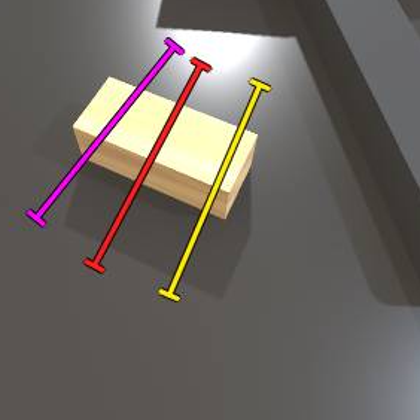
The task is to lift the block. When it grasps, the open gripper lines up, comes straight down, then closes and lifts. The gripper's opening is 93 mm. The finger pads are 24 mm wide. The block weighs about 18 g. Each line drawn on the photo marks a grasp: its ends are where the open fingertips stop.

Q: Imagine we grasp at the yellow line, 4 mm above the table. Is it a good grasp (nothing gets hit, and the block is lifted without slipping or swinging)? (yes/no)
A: yes
